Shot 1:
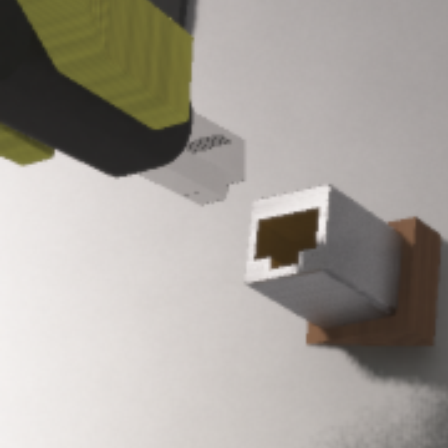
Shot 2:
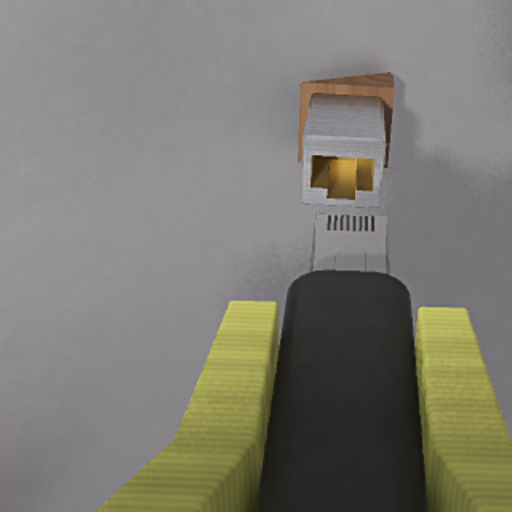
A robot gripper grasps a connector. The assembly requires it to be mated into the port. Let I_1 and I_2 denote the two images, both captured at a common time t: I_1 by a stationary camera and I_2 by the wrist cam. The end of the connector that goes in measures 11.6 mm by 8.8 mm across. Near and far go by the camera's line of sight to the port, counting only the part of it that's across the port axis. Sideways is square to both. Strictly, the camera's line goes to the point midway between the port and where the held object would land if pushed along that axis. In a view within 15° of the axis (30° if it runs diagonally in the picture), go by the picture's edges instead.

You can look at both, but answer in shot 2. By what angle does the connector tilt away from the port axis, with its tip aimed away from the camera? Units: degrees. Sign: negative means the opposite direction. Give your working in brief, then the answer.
Tip at (350, 229)
30 mm back along its center line: (345, 398)
If it were straight, that would be at (346, 383)
The difference has a component of 16.2 px away from the camera
At about 6.29 px/mm, that's 16.2 / 6.29 = 2.6 mm
Its back end leans asin(2.6 / 30) = 5° that way, so its tip points towards the camera
Answer: -5
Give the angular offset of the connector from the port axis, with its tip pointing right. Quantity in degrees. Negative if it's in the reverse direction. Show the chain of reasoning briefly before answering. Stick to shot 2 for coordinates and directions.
Tip at (350, 229)
30 mm back along its center line: (345, 398)
If it were straight, that would be at (346, 383)
The difference has a component of 0.2 px left
At about 8.24 px/mm, that's 0.2 / 8.24 = 0.0 mm
Its back end leans asin(0.0 / 30) = 0° that way
Answer: 0
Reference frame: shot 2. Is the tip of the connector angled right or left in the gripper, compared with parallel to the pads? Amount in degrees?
0°
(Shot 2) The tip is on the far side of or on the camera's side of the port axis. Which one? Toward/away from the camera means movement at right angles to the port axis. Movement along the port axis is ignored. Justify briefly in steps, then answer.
Shot 2: tip at (350, 229), port at (342, 173)
Shot 1: tip at (215, 169), port at (287, 234)
Let g be the gap along the axis, d the offset away from shot 2's camera, and s the offset to the right in shot 2
s ≈ 1.9 mm
In shot 2 it looks 9.0 mm out along the axis: 0.52 g + 0.85 d - 0.01 s = 9.0
In shot 1 it looks 13.9 mm out along the axis: 0.72 g - 0.42 d - 0.56 s = 13.9
Solving: g = 19.9 mm, d = -1.6 mm
Answer: camera's side
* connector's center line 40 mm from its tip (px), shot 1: (17, 65)
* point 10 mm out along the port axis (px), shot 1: (246, 208)
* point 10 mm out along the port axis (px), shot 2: (340, 202)
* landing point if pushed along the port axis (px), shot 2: (352, 166)
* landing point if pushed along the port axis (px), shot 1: (297, 222)
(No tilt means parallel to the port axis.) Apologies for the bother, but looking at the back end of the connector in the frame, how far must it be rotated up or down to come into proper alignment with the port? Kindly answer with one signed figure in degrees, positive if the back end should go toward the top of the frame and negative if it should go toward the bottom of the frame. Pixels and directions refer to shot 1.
+4°
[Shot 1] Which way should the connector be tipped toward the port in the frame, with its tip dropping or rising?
dropping
